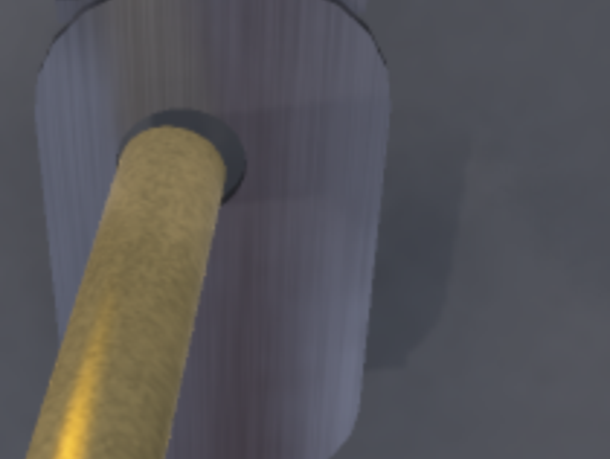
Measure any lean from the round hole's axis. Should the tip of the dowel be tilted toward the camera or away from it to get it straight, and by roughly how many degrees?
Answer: Away from the camera, 3°
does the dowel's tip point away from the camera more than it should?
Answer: no
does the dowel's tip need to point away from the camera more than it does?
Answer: yes
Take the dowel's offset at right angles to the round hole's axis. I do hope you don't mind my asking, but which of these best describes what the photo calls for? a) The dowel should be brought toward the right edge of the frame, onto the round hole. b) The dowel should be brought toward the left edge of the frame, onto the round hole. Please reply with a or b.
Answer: a
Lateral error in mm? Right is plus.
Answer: -1 mm
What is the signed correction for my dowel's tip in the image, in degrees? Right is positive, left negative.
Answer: -7°
